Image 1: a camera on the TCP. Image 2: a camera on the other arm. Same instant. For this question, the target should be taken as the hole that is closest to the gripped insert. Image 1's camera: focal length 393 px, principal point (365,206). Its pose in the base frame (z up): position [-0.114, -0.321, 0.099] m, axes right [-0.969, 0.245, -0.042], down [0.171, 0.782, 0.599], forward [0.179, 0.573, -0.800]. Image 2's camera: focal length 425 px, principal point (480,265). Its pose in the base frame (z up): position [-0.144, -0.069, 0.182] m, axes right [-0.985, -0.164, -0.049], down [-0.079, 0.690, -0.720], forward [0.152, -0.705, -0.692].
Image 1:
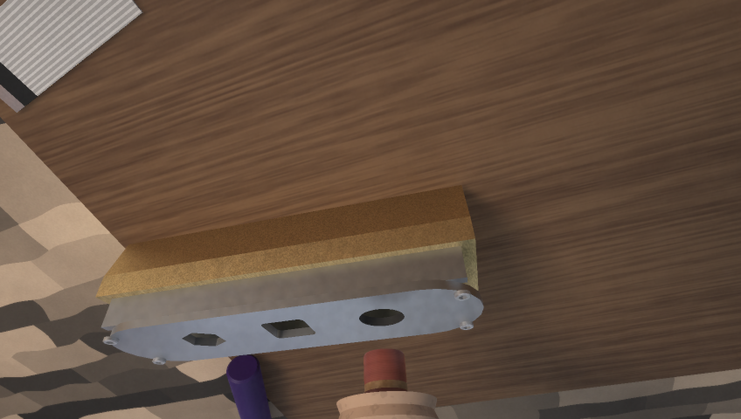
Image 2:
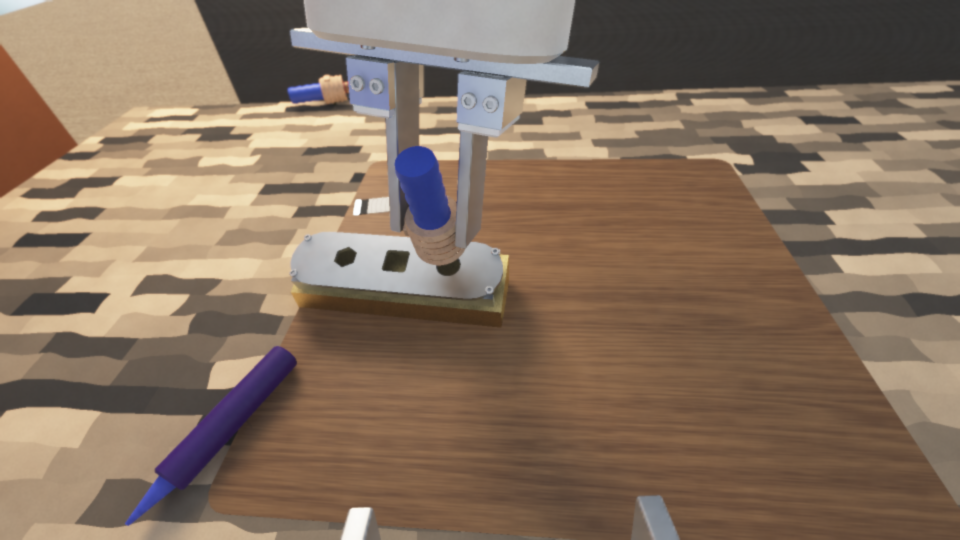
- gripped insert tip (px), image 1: (383,354)
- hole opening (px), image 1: (381,317)
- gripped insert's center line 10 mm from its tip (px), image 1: (386,393)
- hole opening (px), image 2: (448,265)
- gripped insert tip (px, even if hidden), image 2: (445,254)
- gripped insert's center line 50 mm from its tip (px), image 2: (425,192)
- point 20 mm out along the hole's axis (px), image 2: (441,245)
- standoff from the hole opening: 11 mm
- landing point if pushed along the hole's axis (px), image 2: (448,265)
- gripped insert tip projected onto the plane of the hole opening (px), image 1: (381,317)
